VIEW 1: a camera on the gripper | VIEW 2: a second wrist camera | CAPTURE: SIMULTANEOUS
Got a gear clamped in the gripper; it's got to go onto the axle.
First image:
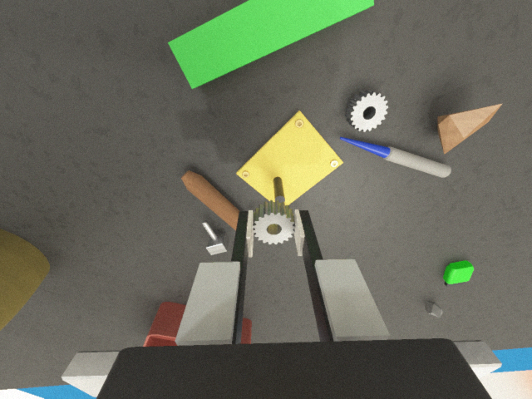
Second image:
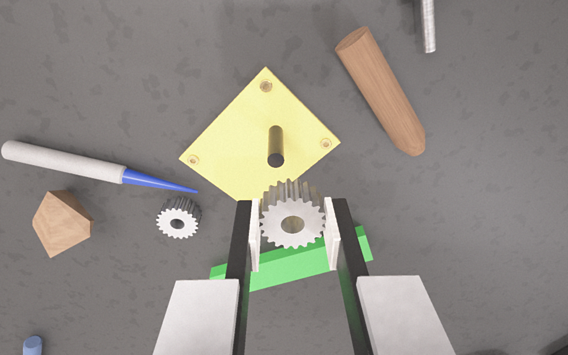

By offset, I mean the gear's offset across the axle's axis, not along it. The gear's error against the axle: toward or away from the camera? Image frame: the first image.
Toward

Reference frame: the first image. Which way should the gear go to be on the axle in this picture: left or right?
right

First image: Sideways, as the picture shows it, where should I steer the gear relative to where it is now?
Further right
